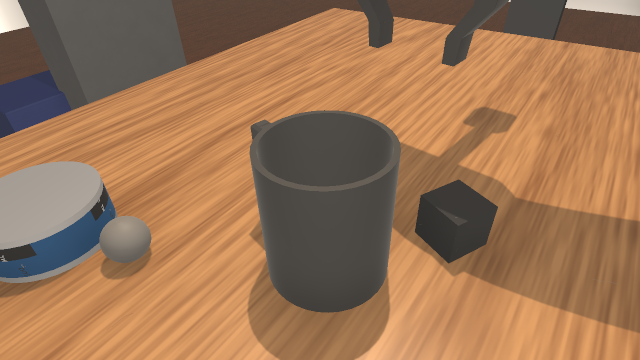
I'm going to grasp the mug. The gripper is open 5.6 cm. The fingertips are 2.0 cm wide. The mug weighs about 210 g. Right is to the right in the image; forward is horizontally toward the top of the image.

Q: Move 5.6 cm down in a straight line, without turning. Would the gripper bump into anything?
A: No
